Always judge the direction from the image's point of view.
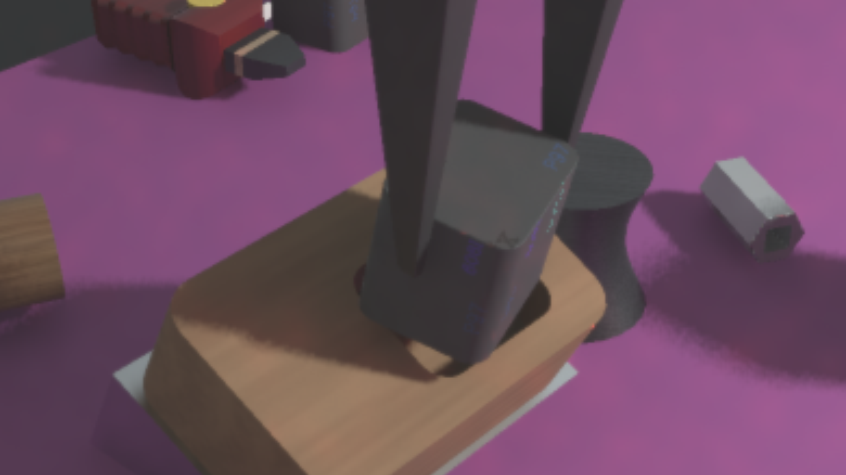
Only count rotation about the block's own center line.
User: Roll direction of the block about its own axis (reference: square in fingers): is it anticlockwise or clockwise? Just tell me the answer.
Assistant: Anticlockwise
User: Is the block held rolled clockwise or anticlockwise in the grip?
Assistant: Anticlockwise
